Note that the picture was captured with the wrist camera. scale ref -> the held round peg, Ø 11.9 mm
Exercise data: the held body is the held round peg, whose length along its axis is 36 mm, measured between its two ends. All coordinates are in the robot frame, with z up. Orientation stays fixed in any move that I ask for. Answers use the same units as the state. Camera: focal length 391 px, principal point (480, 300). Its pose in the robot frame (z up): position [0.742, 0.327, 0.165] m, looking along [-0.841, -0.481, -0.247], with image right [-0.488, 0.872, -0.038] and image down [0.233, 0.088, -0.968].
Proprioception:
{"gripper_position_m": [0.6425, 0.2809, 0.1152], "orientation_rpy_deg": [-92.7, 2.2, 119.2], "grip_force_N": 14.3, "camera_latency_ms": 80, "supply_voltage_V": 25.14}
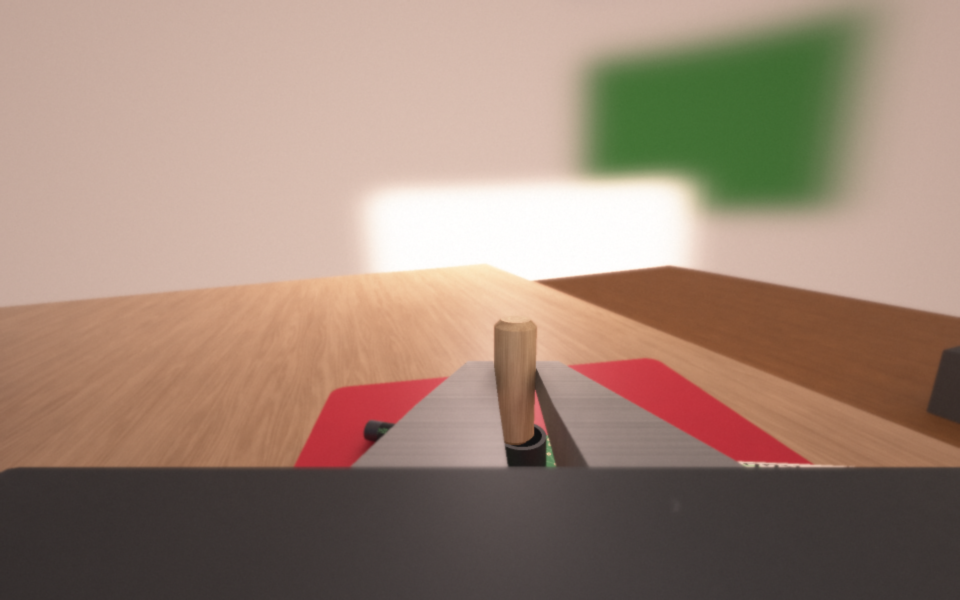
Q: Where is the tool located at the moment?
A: [0.6425, 0.2809, 0.1152]

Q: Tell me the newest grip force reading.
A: 14.3 N
